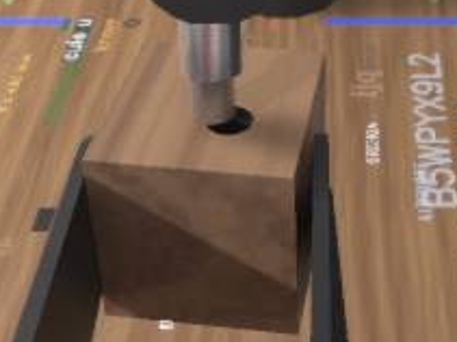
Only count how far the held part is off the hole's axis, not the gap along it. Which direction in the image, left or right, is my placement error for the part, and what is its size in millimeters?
Left, 2.3 mm
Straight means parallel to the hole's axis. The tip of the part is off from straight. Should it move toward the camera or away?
away
